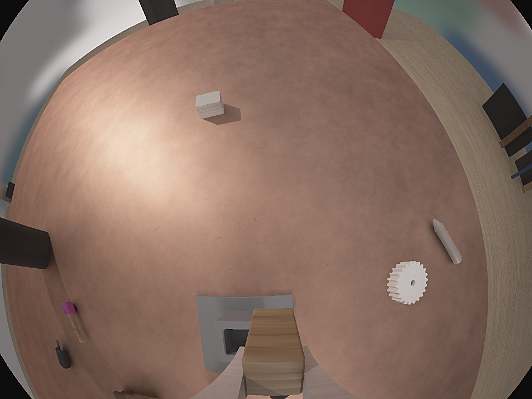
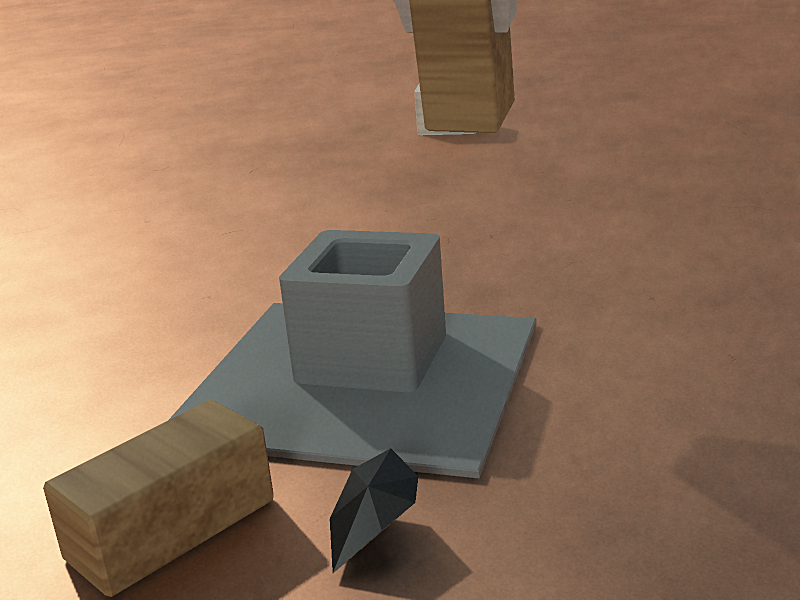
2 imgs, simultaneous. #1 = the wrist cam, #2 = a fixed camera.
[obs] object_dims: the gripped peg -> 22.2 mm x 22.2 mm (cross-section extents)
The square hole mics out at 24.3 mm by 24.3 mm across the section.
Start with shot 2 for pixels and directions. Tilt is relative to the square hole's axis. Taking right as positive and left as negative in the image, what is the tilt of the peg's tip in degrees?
2.9°
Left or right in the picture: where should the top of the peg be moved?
Right
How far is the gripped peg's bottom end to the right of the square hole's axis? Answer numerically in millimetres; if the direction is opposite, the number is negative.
35
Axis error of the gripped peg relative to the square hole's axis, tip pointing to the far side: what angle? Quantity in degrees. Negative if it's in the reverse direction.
9.8
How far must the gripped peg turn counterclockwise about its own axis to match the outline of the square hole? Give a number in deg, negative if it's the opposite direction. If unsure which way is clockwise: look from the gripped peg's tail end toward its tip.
3.3
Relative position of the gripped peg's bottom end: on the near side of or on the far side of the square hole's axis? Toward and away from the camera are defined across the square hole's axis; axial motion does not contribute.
far side
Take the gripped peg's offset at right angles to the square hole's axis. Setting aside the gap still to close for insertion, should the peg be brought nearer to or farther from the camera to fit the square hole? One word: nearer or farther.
nearer
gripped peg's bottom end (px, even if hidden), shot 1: x=273, y=324
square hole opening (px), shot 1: x=239, y=343
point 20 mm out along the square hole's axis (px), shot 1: x=234, y=354
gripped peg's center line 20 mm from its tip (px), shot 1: x=273, y=342
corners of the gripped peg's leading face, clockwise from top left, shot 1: x=255, y=309, x=291, y=308, x=290, y=337, x=256, y=337
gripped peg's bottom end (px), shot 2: x=470, y=116
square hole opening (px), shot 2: x=361, y=256
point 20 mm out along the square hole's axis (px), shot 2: x=355, y=191
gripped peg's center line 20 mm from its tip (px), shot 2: x=464, y=52
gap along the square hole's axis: 34 mm
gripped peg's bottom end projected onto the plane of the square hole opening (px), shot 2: x=475, y=223
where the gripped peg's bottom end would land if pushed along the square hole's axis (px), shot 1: x=273, y=309
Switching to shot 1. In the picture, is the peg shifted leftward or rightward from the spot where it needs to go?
It's shifted rightward.
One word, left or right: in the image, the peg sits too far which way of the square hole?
right
